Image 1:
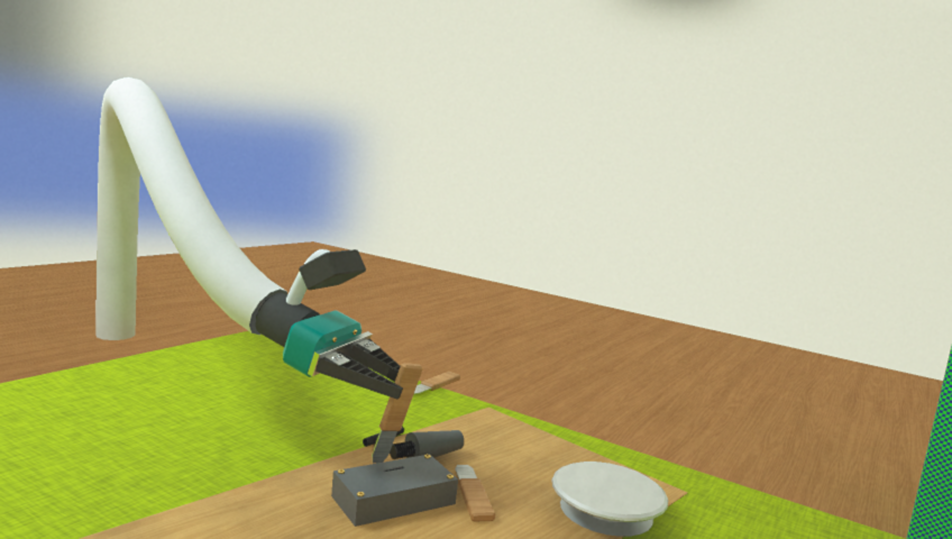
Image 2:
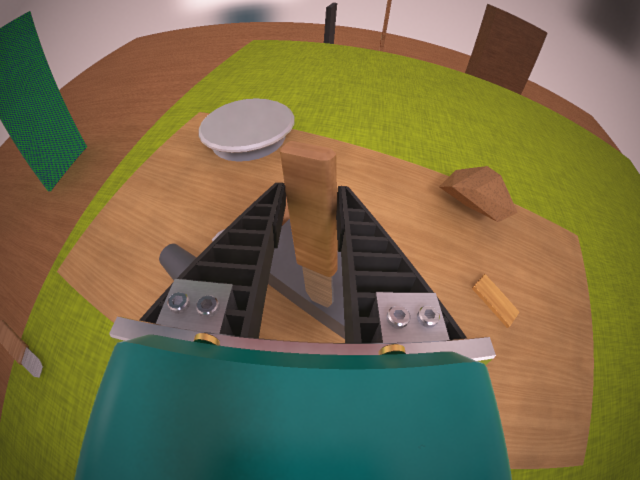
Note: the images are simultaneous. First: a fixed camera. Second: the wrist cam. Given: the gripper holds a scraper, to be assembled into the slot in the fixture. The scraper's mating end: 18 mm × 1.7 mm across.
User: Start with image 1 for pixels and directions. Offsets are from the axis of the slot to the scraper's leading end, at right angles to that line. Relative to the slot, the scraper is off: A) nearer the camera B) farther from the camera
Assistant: B
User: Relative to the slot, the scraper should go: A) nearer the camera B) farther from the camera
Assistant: A
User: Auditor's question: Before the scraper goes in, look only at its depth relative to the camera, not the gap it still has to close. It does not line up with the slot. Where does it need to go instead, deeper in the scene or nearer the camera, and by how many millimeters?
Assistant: Nearer the camera, 6.9 mm
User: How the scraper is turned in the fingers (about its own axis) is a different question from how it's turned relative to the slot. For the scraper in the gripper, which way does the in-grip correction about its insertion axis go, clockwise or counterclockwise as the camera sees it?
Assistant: counterclockwise
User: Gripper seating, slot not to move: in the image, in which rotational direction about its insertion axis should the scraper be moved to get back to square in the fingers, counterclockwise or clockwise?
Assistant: Counterclockwise
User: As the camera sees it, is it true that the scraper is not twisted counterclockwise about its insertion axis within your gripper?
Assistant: Yes
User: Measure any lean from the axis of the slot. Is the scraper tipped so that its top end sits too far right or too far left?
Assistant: right
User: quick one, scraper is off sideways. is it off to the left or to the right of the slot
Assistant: to the left
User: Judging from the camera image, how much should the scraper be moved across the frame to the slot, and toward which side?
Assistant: 15.7 mm toward the right
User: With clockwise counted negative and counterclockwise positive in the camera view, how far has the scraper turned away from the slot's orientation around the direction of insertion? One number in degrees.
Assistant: +6°
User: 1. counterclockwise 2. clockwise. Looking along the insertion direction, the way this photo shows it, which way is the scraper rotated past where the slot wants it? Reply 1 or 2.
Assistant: 1
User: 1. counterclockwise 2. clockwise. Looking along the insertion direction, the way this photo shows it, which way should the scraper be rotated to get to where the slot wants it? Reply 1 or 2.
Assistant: 2
